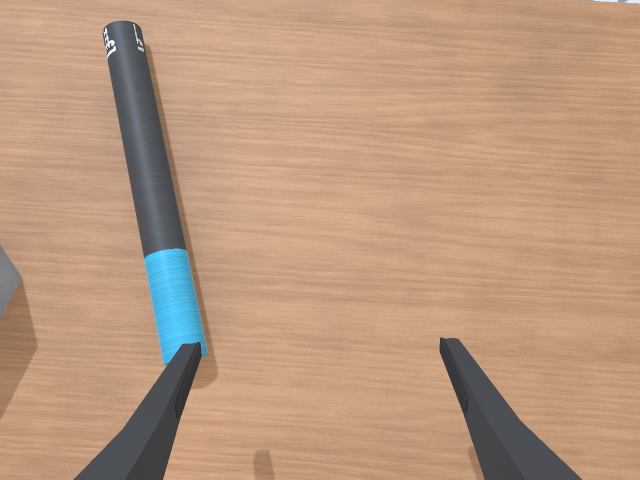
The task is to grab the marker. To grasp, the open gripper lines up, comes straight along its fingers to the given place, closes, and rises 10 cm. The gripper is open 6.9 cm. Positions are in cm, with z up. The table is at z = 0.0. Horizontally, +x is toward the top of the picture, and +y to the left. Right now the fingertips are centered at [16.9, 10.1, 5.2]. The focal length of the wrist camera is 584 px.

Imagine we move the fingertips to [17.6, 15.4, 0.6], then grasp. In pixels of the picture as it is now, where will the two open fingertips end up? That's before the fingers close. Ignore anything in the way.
[85, 337] and [271, 334]

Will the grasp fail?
No
